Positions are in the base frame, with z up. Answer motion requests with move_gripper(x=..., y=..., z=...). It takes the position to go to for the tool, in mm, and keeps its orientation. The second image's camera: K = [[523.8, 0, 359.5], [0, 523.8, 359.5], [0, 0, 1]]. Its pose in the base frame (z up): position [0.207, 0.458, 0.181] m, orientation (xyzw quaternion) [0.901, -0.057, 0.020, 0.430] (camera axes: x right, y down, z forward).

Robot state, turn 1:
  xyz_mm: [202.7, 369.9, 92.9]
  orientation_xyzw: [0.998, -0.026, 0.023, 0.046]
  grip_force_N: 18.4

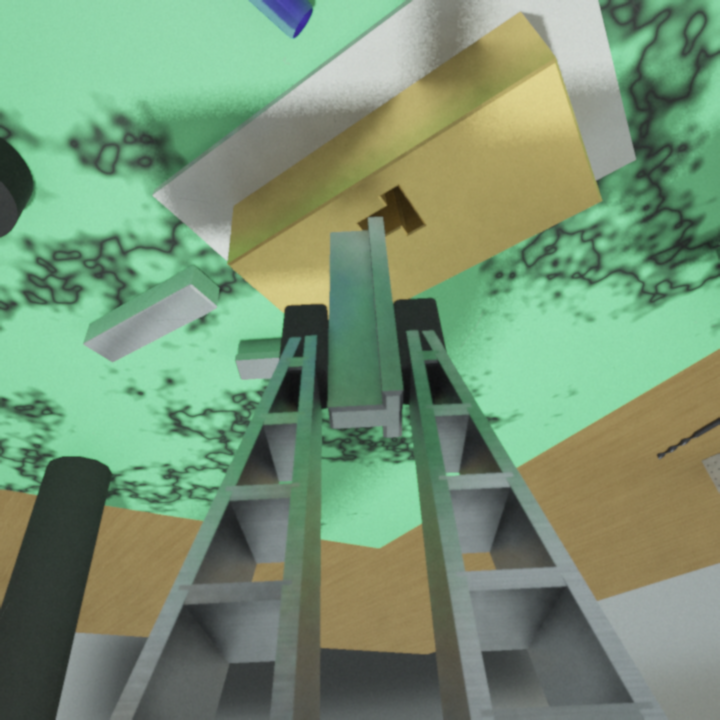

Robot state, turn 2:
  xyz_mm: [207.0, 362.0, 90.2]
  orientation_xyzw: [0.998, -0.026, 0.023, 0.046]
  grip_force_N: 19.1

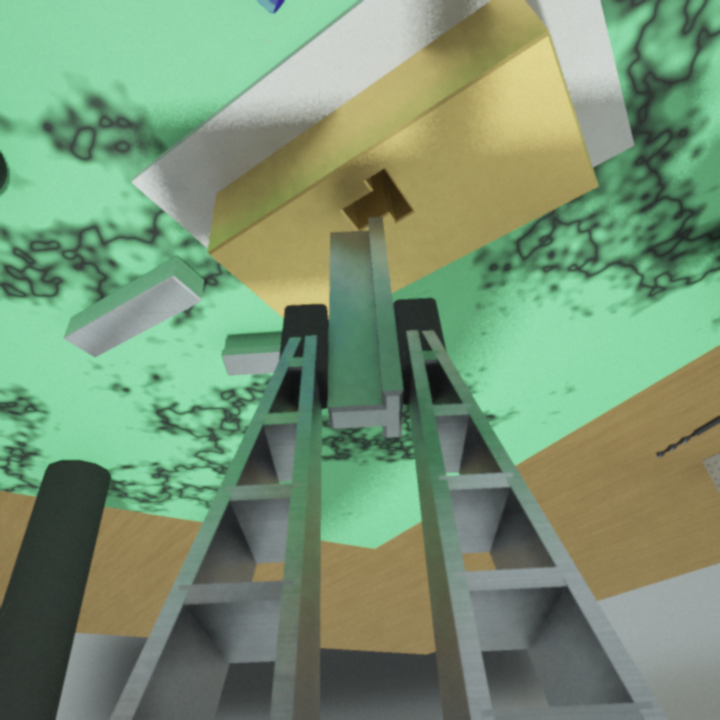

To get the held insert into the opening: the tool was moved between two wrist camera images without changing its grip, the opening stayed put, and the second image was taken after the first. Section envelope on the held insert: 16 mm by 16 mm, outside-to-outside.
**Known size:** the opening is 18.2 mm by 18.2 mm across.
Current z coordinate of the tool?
90.2

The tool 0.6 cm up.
move_gripper(x=207.0, y=362.0, z=96.2)

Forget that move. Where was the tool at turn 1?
[202.7, 369.9, 92.9]

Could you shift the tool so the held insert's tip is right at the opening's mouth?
move_gripper(x=213.8, y=365.6, z=79.3)
